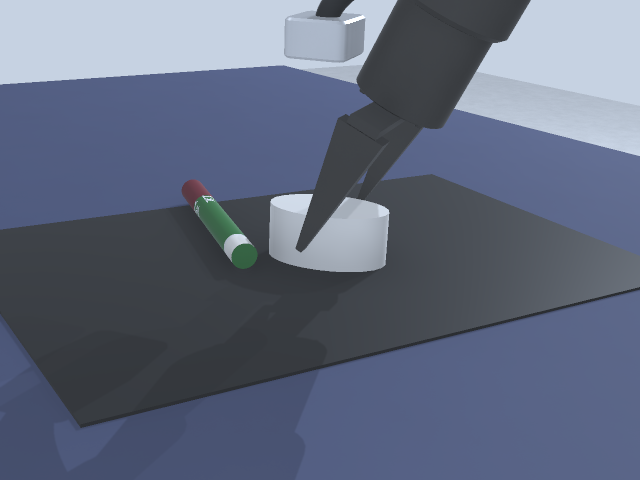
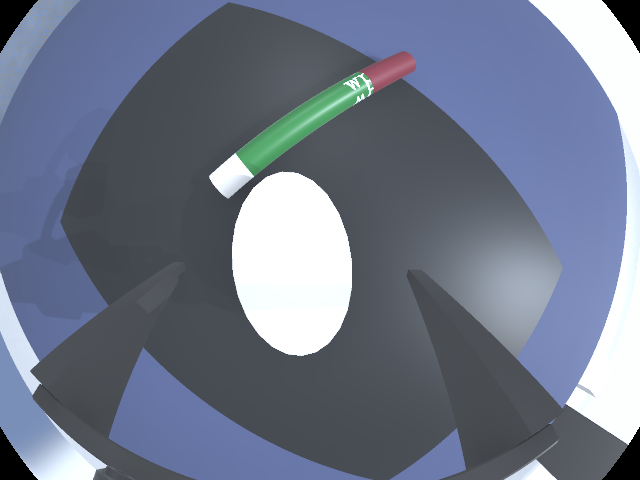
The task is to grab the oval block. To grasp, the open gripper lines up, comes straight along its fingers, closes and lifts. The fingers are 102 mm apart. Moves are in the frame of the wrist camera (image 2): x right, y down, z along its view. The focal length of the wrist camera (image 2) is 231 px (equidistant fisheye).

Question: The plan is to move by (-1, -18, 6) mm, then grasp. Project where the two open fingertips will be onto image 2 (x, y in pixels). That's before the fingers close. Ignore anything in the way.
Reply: (189, 228) and (400, 233)

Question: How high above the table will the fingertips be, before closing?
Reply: 17 mm

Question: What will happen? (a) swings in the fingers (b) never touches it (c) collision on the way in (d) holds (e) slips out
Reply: d

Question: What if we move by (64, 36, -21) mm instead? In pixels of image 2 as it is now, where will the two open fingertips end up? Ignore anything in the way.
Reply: (321, 372) and (523, 340)

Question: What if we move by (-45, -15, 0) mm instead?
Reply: (124, 234) and (305, 238)

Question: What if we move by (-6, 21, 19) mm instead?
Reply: (196, 299) and (381, 307)

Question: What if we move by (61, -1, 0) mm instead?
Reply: (314, 267) and (503, 265)

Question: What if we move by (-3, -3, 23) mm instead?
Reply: (202, 255) and (387, 261)
